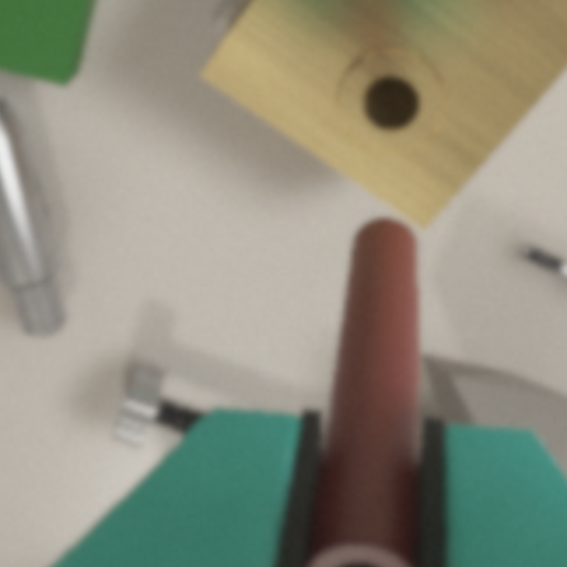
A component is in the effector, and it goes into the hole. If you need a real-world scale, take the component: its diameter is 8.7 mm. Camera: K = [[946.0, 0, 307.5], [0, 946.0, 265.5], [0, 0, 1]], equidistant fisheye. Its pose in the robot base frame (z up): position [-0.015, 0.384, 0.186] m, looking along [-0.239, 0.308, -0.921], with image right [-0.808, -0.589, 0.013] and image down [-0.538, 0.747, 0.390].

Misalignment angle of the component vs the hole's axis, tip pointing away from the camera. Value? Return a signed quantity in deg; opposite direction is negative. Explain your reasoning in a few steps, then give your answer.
If it were straight, the component would be seen about 28° from end-on
It's seen about 26° from end-on
Its tail end leans 28 - 26 = 2° nearer to the camera, so its tip points further from the camera
Answer: 2

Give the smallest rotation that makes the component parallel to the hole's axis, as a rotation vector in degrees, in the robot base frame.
[0, -3, 0]

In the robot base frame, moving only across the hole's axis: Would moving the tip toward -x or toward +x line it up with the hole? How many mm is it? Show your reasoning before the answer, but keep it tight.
Move to the right ≈ 1.8 mm, along [-0.76, -0.64, 0.08]
Move further from the camera ≈ -6.5 mm, along [-0.65, 0.76, -0.09]
x: 1.8 × -0.76 + -6.5 × -0.65 = 2.9 mm
Answer: +x, 2.9 mm

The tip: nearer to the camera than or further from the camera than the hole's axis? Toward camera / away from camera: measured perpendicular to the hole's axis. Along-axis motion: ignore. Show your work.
Tip at (385, 247), hole at (391, 103)
Gap along the axis ≈ 37.7 mm
Pushed straight in, it lands at (381, 141)
Its miss has a component of 37.4 px further from the camera
Scale that way ≈ 5.78 px/mm
Offset = 37.4 / 5.78 = 6.5 mm
Answer: Further

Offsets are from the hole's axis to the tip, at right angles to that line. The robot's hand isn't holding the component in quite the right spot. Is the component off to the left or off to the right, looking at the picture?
It's off to the left.

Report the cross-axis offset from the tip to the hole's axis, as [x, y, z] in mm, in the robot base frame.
[2.8, -6.0, 0.8]

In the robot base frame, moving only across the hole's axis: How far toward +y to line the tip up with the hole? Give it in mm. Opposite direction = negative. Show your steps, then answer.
Move to the right ≈ 1.8 mm, along [-0.76, -0.64, 0.08]
Move further from the camera ≈ -6.5 mm, along [-0.65, 0.76, -0.09]
y: 1.8 × -0.64 + -6.5 × 0.76 = -6.1 mm
Answer: -6.1
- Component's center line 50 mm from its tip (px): (365, 513)
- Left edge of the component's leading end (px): (351, 248)
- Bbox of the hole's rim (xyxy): [361, 75, 420, 131]
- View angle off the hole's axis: 19 degrees
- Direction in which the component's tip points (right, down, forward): [0.10, -0.45, 0.89]
